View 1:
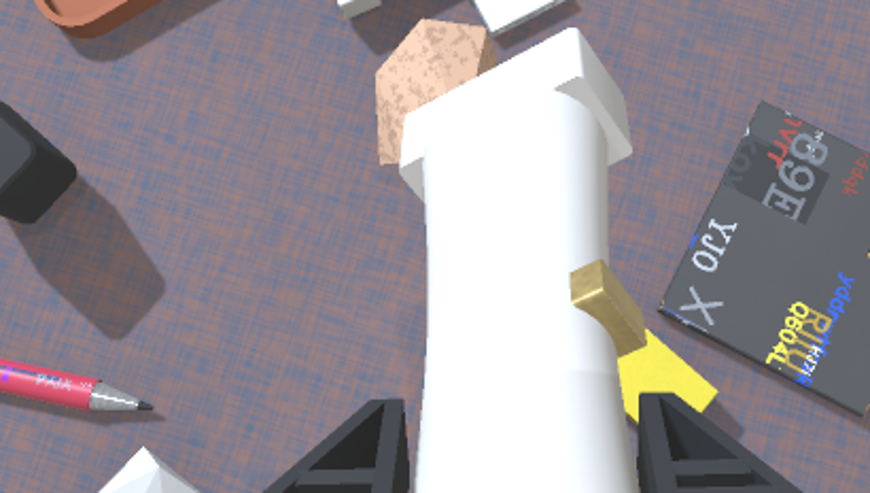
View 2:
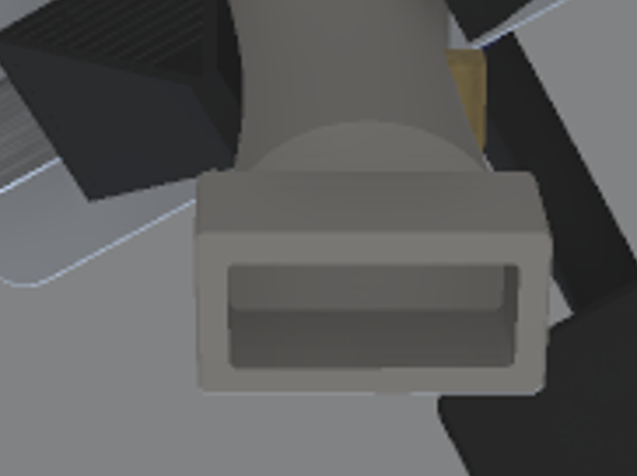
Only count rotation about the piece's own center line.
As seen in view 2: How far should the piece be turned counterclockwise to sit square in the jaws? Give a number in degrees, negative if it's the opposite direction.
30.3
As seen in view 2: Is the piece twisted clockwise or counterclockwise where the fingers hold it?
Clockwise
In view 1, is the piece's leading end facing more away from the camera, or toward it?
Away
